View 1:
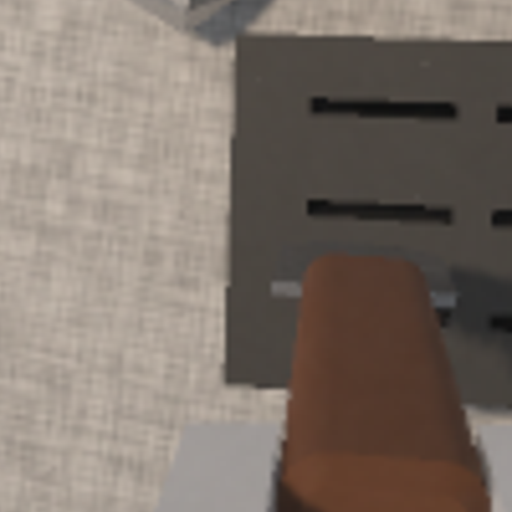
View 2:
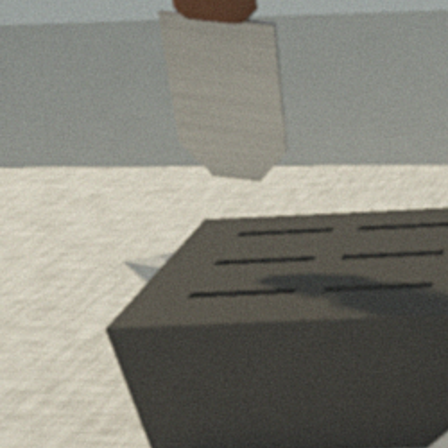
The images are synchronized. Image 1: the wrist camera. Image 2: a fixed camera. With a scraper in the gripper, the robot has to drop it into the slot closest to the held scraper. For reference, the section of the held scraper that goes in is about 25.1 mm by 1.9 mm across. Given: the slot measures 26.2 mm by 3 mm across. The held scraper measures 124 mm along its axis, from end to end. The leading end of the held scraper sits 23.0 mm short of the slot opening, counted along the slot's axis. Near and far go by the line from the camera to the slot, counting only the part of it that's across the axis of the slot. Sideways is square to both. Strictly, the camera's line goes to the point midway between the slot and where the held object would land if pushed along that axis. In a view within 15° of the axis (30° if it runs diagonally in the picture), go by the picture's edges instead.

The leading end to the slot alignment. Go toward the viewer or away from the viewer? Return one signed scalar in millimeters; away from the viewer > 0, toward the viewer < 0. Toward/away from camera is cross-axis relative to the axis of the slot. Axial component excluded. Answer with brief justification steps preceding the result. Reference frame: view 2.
Leading end at (237, 178), slot at (265, 260)
Gap along the axis ≈ 23.0 mm
Pushed straight in, it lands at (261, 266)
Its miss has a component of 4.5 px toward the viewer
Scale that way ≈ 1.54 px/mm
Offset = 4.5 / 1.54 = 2.9 mm
Answer: 2.9

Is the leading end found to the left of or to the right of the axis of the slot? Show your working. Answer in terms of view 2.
Leading end at (237, 178), slot at (265, 260)
Gap along the axis ≈ 23.0 mm
Pushed straight in, it lands at (261, 266)
Its miss has a component of 5.1 px to the left
Scale that way ≈ 4.09 px/mm
Offset = 5.1 / 4.09 = 1.2 mm
Answer: left

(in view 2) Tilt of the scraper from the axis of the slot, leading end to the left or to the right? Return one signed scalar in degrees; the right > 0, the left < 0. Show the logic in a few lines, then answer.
Leading end at (237, 178)
30 mm back along its center line: (221, 49)
If it were straight, that would be at (202, 47)
The difference has a component of 17.5 px to the right
At about 4.71 px/mm, that's 17.5 / 4.71 = 3.7 mm
Its tail end leans asin(3.7 / 30) = 7° that way, so its leading end points to the left
Answer: -7

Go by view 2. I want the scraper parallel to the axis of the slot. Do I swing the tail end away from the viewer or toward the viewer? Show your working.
If it were straight, the scraper would be seen about 72° from end-on
It's seen about 67° from end-on
Its tail end leans 72 - 67 = 5° toward the viewer, so its leading end points away from the viewer
Answer: away

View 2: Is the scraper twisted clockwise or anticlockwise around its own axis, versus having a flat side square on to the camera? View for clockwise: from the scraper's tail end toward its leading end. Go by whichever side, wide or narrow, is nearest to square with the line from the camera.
clockwise

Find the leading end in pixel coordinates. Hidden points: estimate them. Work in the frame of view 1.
(360, 246)

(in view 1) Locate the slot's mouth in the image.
(379, 211)

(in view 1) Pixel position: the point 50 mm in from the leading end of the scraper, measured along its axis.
(365, 316)

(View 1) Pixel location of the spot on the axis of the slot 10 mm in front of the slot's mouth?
(371, 218)

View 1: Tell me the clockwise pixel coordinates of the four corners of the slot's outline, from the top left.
(306, 199), (453, 207), (452, 224), (305, 216)

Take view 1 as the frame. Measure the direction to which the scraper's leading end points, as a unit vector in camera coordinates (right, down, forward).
[0.04, -0.08, 1.00]

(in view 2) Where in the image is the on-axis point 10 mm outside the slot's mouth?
(255, 223)

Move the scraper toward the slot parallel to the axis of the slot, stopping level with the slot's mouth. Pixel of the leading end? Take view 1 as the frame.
(378, 229)
